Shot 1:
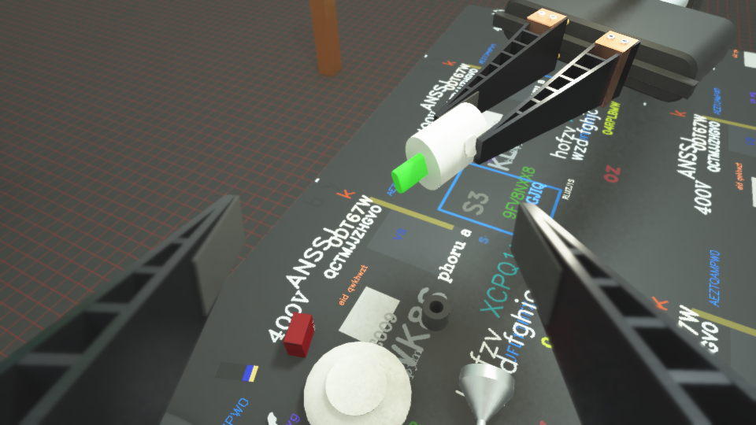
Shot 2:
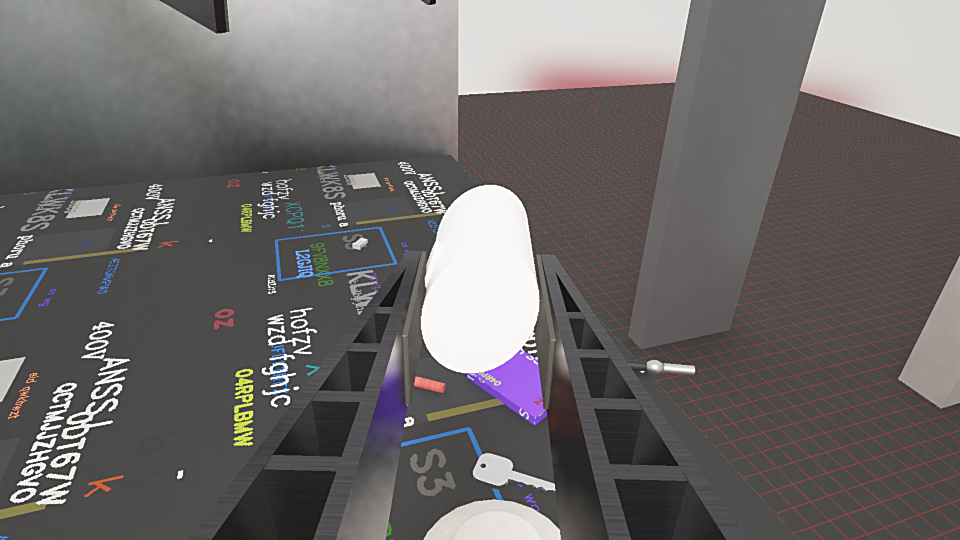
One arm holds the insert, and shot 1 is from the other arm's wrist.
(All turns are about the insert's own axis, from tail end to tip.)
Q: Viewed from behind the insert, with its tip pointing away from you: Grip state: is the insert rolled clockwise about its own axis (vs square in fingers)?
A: yes
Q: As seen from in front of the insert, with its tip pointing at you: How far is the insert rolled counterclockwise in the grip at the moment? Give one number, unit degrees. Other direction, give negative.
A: +19
